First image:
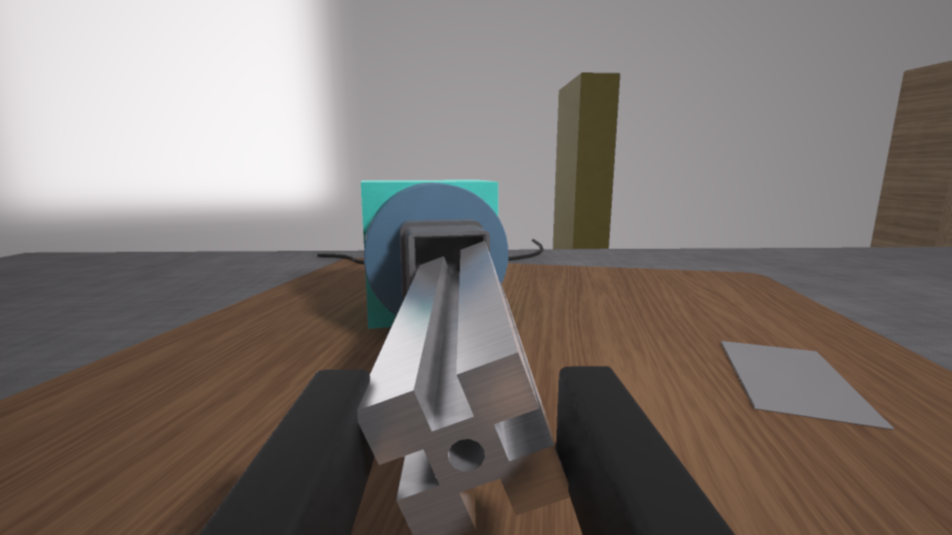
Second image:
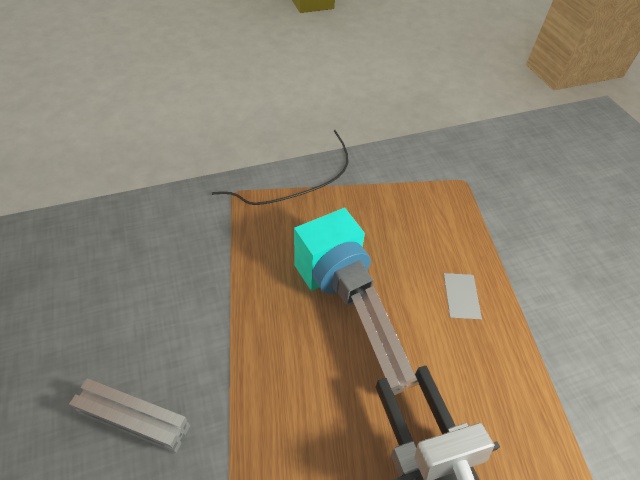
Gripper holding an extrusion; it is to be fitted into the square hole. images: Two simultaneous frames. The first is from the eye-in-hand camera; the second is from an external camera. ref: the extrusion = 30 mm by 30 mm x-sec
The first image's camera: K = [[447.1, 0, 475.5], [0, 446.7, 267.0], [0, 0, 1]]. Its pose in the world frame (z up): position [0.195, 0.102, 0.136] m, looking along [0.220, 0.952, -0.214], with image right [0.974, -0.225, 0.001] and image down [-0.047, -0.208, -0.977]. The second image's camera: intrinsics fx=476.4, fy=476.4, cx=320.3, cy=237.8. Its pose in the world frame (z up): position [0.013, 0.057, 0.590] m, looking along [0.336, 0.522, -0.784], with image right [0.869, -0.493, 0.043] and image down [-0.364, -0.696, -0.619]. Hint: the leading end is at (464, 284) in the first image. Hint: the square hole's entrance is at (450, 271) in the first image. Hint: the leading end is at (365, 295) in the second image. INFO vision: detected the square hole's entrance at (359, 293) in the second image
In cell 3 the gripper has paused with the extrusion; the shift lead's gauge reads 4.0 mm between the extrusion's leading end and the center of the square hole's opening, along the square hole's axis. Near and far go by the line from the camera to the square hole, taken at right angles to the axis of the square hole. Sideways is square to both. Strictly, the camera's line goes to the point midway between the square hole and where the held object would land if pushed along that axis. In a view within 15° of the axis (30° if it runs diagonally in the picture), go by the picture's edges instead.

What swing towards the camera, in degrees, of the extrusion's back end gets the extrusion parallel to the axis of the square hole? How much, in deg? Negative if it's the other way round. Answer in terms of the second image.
-5
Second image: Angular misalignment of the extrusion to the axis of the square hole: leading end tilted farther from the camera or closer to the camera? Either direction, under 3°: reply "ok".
farther
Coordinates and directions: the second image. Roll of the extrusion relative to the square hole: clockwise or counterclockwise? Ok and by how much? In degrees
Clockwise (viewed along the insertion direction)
counterclockwise, 21°
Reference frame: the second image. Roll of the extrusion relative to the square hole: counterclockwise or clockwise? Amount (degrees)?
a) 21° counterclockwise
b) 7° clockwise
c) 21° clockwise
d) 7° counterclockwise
a
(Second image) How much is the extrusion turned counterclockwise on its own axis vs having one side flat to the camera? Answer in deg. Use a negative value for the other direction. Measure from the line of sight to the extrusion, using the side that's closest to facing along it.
2
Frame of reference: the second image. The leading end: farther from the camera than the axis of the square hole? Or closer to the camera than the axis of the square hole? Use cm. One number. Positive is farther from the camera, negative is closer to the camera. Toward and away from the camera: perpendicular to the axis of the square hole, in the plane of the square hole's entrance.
0.69
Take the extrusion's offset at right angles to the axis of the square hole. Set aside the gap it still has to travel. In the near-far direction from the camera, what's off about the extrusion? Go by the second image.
It's too far from the camera.
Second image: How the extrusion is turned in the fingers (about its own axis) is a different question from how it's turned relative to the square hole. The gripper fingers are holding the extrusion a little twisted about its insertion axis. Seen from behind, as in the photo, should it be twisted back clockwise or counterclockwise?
Clockwise
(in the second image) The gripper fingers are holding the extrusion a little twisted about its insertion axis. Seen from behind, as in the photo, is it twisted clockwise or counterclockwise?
Counterclockwise
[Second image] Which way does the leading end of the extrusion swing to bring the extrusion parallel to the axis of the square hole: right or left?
left
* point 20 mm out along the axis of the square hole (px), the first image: (458, 282)
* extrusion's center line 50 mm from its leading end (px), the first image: (465, 322)
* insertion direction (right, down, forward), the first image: [-0.22, -0.21, 0.95]
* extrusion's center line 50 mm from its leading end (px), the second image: (380, 330)
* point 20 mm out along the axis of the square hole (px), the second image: (368, 305)
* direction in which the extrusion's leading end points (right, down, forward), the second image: [-0.31, -0.75, 0.58]
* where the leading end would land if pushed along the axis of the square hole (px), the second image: (363, 293)
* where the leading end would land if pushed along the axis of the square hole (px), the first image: (462, 282)
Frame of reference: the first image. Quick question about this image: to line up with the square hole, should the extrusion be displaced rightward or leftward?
It should be displaced leftward.
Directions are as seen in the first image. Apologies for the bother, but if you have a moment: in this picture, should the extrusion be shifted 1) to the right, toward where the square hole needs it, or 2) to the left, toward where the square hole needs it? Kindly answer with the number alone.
2
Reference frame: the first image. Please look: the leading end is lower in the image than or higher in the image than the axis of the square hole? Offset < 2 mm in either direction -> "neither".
lower
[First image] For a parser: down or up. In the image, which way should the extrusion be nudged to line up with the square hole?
up
